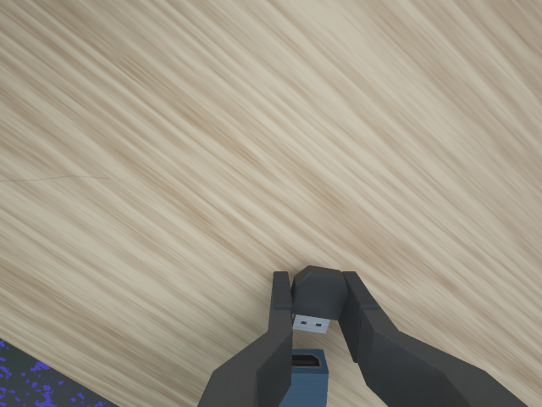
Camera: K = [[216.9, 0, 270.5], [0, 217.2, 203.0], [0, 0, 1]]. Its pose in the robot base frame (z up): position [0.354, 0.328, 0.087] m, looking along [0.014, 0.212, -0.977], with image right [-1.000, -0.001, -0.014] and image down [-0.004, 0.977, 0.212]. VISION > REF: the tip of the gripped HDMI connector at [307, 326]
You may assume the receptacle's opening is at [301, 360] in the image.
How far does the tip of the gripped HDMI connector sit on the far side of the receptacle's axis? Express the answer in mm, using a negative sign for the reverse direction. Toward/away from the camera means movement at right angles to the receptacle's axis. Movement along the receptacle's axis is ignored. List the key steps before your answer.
Tip at [307, 326], receptacle at [301, 360]
Gap along the axis ≈ 12.5 mm
Pushed straight in, it lands at [306, 351]
Its miss has a component of 9.7 px farther from the camera
Scale that way ≈ 2.09 px/mm
Offset = 9.7 / 2.09 = 4.6 mm
So: 4.6

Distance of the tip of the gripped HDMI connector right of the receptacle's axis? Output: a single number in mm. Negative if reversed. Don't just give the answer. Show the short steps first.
Tip at [307, 326], receptacle at [301, 360]
Gap along the axis ≈ 12.5 mm
Pushed straight in, it lands at [306, 351]
Its miss has a component of 5.4 px right
Scale that way ≈ 2.42 px/mm
Offset = 5.4 / 2.42 = 2.2 mm
So: 2.2

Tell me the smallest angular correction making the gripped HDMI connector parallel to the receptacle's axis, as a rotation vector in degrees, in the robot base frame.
[7, 0, 10]

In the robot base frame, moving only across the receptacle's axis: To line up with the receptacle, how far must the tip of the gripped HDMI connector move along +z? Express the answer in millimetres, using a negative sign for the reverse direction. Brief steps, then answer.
Move right ≈ -2.2 mm, along [-0.99, 0.00, 0.17]
Move farther from the camera ≈ -4.6 mm, along [-0.17, 0.00, -0.99]
z: -2.2 × 0.17 + -4.6 × -0.99 = 4.2 mm
So: 4.2

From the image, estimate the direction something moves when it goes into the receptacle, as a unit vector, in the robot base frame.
[0.00, 1.00, 0.00]

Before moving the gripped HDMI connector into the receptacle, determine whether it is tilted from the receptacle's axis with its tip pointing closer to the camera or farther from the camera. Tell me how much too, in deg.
farther, 5°

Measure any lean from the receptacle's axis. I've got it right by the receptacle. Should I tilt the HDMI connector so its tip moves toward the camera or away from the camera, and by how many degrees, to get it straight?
Tip toward the camera, 5°

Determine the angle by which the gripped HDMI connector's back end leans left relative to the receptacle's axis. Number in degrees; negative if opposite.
-11

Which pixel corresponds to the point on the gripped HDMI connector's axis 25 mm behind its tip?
[323, 278]

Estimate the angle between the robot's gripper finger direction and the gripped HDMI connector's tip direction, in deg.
85°

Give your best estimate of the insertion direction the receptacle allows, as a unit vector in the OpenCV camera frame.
[0.00, 0.98, 0.21]

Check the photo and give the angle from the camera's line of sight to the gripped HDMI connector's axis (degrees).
45°

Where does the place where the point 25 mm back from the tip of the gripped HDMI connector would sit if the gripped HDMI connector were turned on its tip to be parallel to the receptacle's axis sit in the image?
[310, 272]
